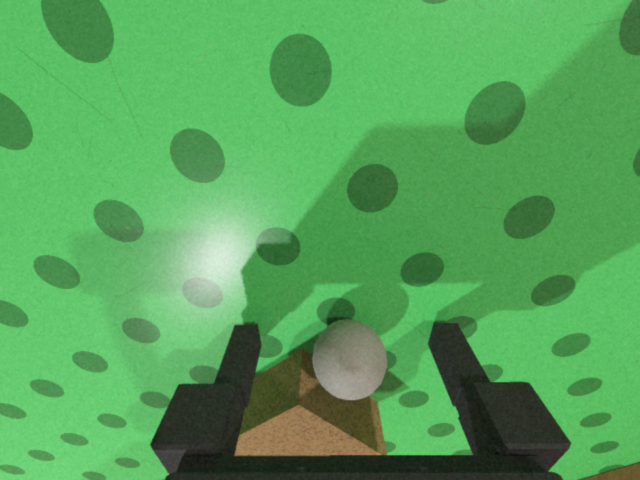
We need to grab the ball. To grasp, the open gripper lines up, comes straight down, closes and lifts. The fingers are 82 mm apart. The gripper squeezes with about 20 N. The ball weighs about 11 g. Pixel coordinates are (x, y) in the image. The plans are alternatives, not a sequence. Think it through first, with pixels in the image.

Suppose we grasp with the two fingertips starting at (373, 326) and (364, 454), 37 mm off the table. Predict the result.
Way in: clear.
Between the pads: nothing. They close 5 mm short of it.
Answer: The fingers miss it, and close on air.

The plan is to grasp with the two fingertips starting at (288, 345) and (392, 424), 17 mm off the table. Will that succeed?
Way in: clear.
The fingers overlap it by 14 mm from their tips.
They only catch its edge, so the first finger pushes it aside.
Answer: No.

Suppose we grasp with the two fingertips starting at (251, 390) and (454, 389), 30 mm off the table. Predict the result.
Way in: clear.
The fingers overlap it by 3 mm from their tips.
They meet a corner or a slope.
That's too steep for friction to hold.
Answer: It slips out of the fingers as they lift.

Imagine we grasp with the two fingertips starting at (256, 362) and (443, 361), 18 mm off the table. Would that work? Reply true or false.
Way in: clear.
The fingers overlap it by 15 mm from their tips.
Width at the pads: 31 mm
Once gripped, the pads press on it about 10° from head-on.
Weight: about 11 g
Center of mass: (349, 357), 1 mm horizontally from the middle of where it's gripped
The pads can hold that.
Answer: true

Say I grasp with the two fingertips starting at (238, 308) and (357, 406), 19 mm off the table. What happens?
Way in: a finger hits the sponge at (358, 440).
Answer: A finger hits the sponge on the way in.
